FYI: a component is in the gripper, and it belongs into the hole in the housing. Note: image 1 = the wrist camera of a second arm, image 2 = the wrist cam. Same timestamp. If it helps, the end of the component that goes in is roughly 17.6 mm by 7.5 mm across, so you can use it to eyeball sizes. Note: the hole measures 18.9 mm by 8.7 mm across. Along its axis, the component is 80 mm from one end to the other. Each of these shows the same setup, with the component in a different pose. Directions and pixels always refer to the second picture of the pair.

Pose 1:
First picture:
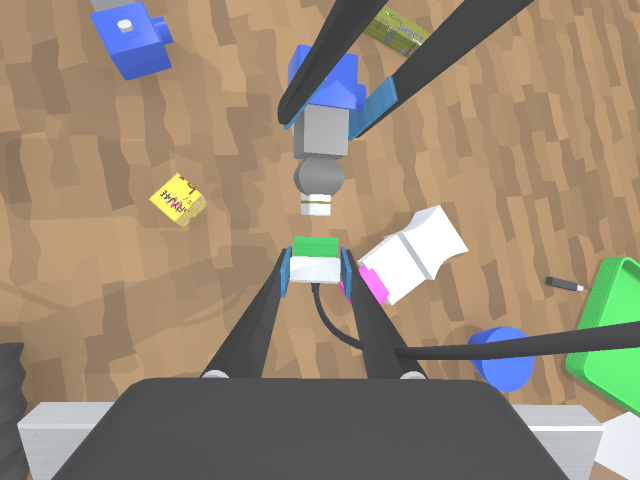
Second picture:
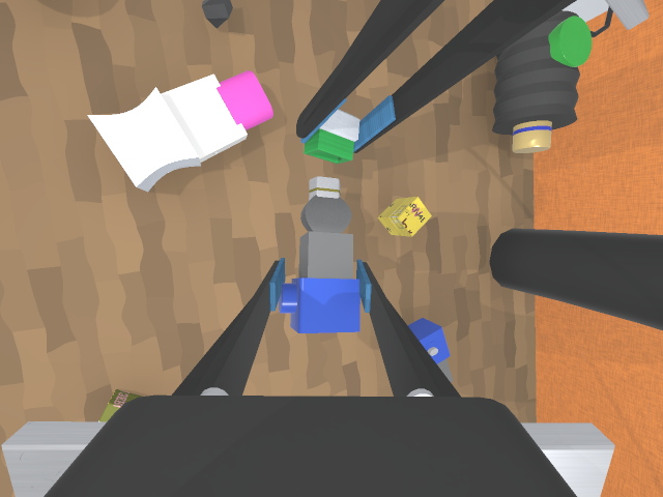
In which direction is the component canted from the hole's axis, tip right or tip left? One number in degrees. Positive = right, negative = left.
-4.2
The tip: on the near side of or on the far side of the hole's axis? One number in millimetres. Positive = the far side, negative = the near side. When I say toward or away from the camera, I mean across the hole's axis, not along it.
-0.2
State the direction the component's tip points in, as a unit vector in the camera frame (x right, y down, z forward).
[0.02, -0.99, 0.11]

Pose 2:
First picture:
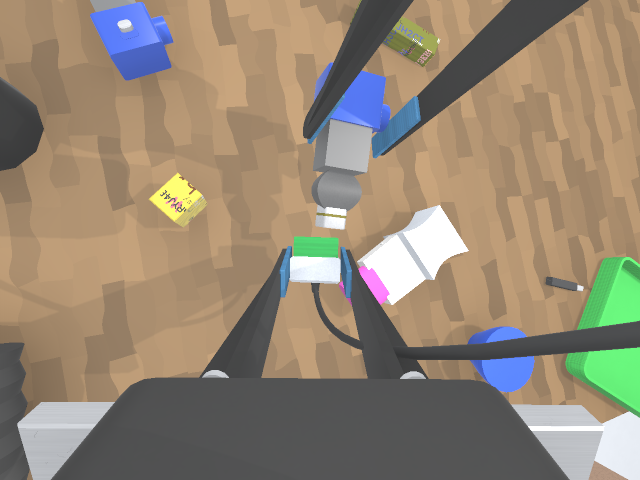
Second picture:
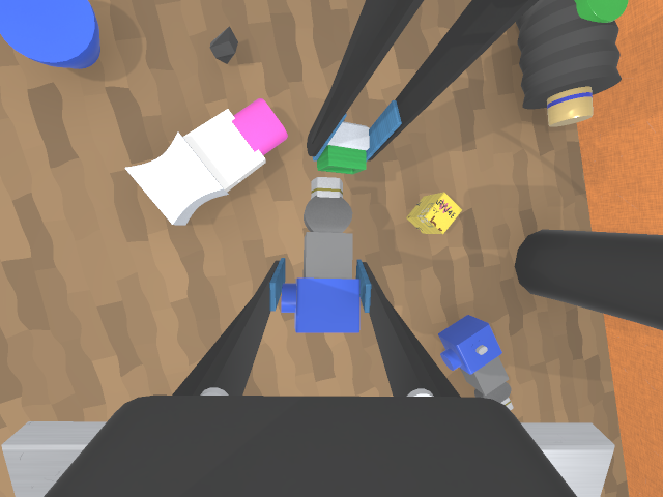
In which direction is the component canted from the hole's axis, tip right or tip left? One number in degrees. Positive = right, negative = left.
+2.2
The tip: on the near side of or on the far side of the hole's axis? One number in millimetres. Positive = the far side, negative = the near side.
-2.4
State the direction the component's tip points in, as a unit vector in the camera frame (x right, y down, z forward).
[0.02, -0.99, 0.11]

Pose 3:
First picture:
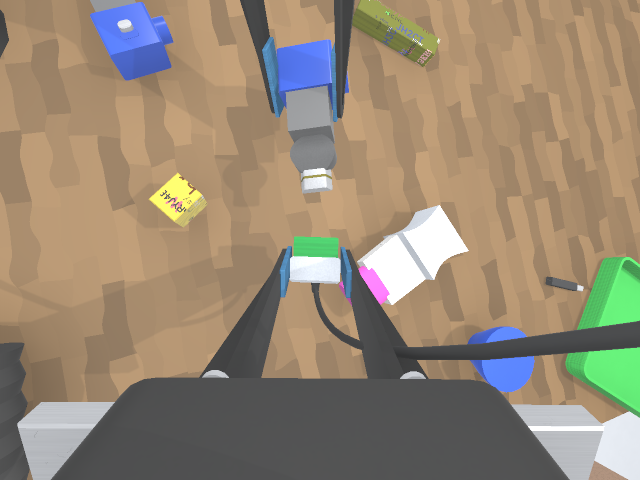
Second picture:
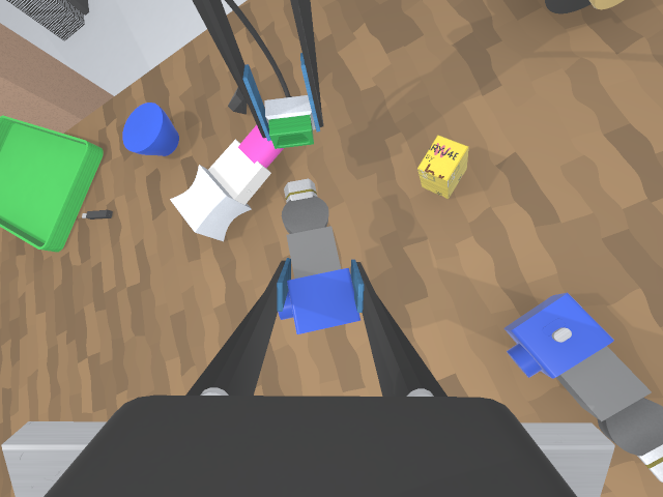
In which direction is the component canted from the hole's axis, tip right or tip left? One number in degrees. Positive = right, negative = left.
-7.0
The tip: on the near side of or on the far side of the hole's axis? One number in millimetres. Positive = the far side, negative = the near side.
+2.5
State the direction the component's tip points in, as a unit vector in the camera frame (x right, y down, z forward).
[-0.21, -0.96, 0.20]

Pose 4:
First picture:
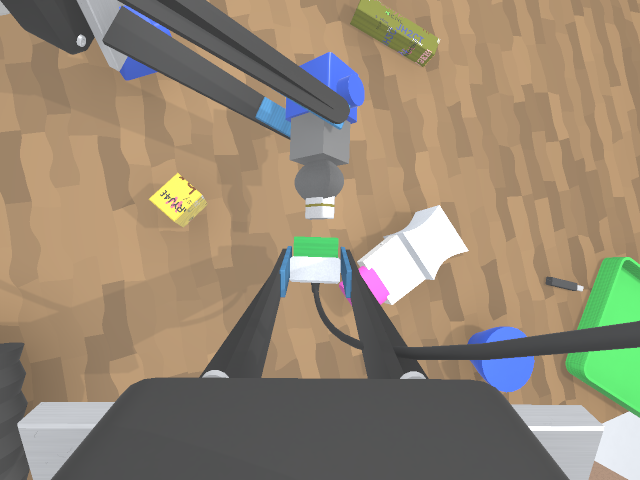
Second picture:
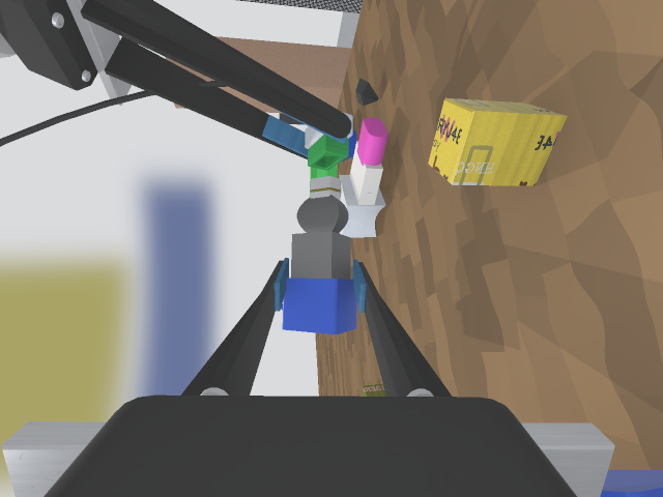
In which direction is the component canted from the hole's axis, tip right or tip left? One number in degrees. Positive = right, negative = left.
-0.2
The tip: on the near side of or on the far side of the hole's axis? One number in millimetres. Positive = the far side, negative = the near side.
-0.8
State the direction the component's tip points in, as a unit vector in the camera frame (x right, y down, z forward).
[0.02, -0.99, 0.11]

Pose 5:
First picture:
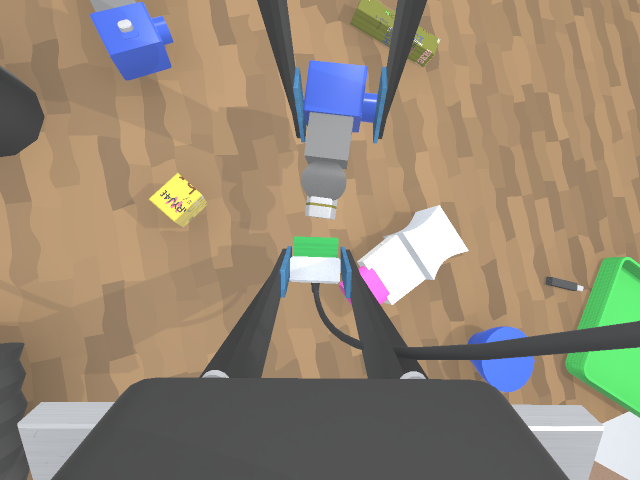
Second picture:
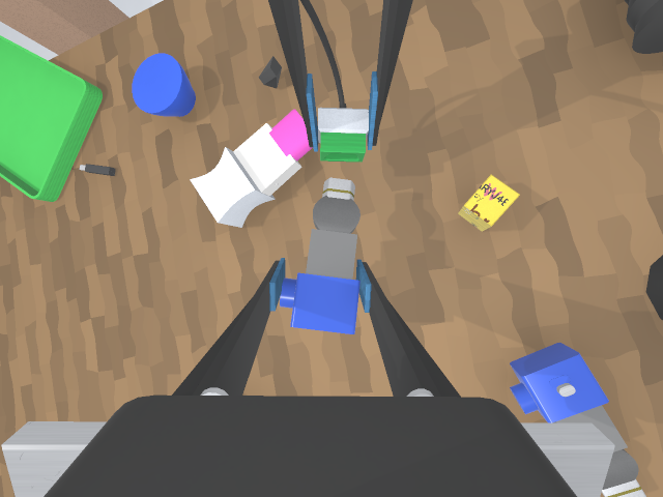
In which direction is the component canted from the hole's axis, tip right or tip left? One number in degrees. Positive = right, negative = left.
+5.9
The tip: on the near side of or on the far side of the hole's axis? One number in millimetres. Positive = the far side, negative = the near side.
+5.6
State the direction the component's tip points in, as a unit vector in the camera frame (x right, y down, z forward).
[0.12, -0.98, 0.16]

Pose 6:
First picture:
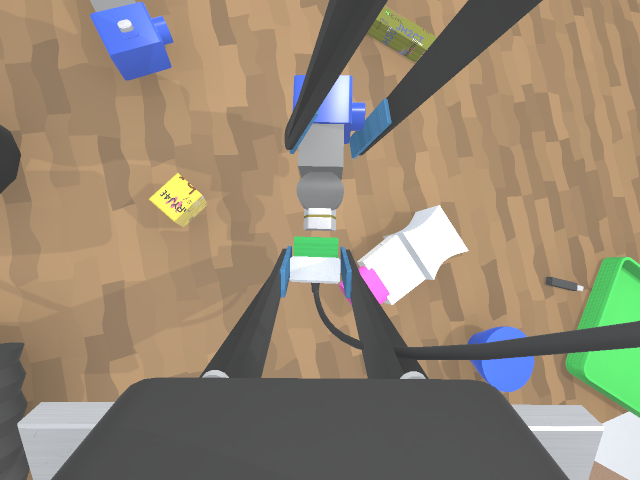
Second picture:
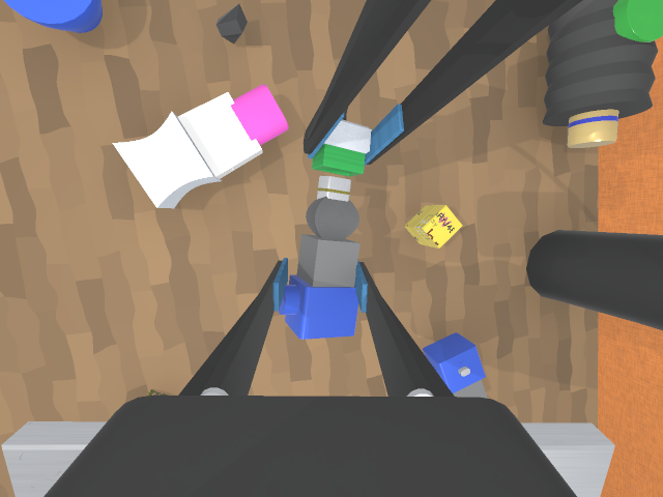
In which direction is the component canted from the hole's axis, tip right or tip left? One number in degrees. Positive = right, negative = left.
+1.9
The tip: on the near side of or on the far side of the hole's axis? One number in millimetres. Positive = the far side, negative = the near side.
-3.7
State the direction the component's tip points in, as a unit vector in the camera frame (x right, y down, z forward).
[0.13, -0.99, -0.12]
